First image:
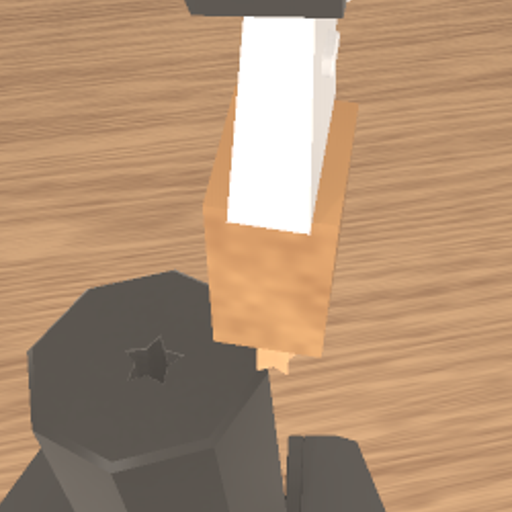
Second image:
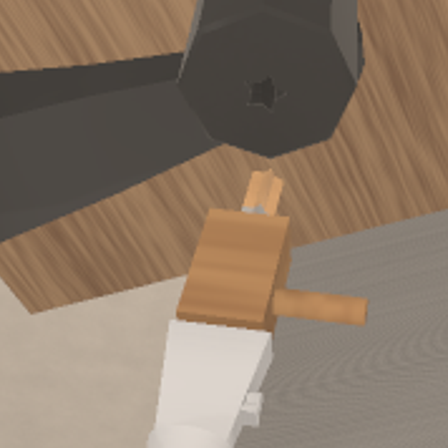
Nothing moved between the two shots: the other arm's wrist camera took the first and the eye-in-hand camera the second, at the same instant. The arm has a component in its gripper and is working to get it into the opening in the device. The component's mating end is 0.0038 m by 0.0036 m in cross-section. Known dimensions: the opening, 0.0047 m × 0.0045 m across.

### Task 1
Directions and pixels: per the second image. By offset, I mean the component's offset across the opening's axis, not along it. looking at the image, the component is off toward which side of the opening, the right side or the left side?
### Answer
the right side
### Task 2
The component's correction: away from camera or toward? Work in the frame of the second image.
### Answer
Toward the camera.
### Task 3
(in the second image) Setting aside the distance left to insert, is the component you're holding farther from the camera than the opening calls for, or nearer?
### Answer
Farther
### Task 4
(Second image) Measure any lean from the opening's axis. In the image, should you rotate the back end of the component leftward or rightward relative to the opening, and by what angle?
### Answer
Rightward, 7°
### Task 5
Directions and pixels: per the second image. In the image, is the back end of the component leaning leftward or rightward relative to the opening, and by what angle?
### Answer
Leftward, 7°
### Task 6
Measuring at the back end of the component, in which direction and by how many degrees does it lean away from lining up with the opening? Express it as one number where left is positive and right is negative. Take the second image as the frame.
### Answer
+7°
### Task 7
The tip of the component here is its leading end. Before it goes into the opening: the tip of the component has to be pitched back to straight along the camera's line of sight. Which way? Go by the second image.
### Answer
Away from the lens
